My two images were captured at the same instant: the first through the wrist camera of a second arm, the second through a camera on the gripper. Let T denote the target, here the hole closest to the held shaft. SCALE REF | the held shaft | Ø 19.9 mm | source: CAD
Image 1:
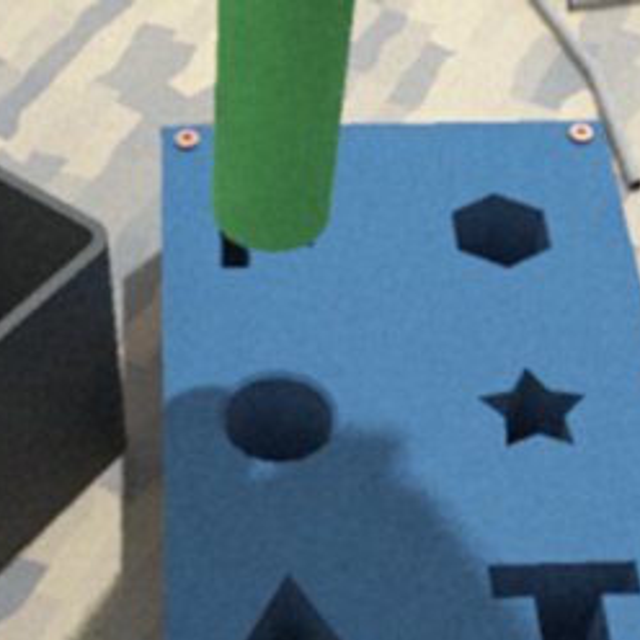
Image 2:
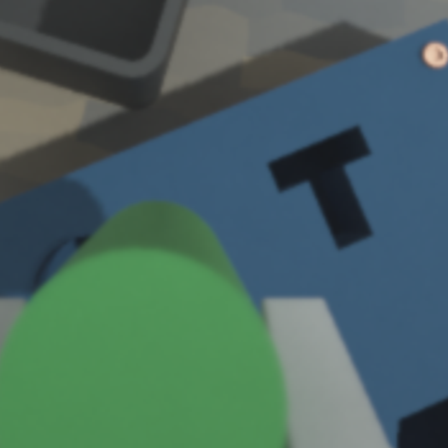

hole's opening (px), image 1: [278, 415]
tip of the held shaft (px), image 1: [270, 208]
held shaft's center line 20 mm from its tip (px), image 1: [278, 112]
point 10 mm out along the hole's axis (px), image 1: [279, 378]
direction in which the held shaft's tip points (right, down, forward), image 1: [-0.06, 0.51, 0.86]
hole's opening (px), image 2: [88, 297]
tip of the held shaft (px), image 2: [156, 273]
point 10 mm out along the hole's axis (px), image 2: [85, 301]
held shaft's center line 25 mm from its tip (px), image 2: [152, 296]
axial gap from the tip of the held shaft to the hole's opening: 38 mm
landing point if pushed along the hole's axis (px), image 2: [153, 261]
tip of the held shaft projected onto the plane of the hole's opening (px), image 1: [267, 363]
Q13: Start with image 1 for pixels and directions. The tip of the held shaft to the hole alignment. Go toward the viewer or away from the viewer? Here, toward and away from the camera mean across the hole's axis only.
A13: toward
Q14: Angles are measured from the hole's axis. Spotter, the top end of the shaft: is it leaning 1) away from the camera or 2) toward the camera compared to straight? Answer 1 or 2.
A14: 2
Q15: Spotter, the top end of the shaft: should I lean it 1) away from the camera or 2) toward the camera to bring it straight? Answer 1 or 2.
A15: 1
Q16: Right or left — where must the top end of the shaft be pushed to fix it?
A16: It must be pushed to the left.
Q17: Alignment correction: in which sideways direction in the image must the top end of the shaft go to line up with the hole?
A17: Left
